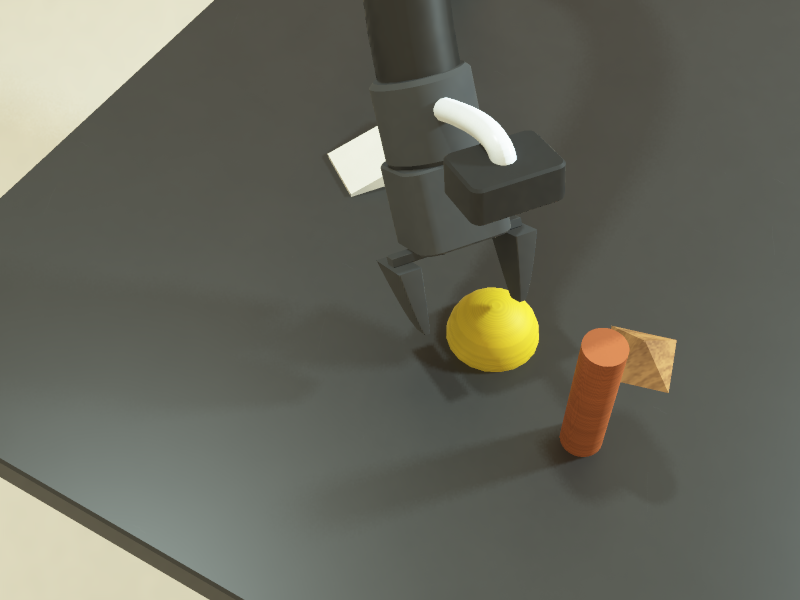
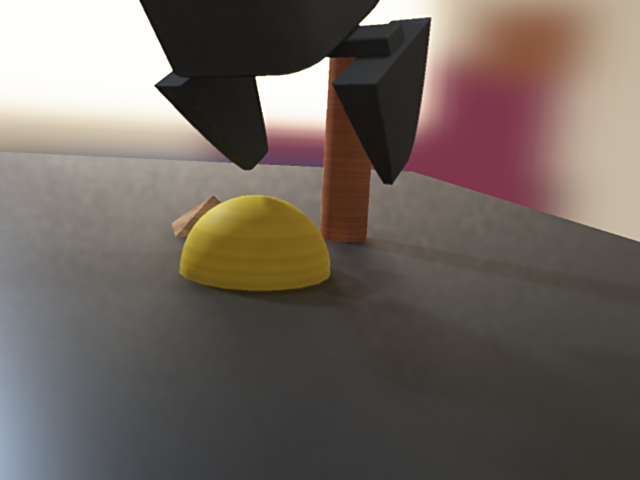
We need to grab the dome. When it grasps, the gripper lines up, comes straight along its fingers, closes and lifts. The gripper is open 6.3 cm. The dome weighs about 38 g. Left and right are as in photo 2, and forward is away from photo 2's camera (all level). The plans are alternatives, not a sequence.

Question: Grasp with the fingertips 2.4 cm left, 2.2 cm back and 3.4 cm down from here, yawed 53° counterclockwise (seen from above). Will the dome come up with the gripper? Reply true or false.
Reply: false

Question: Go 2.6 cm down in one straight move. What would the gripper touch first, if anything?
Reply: The dome
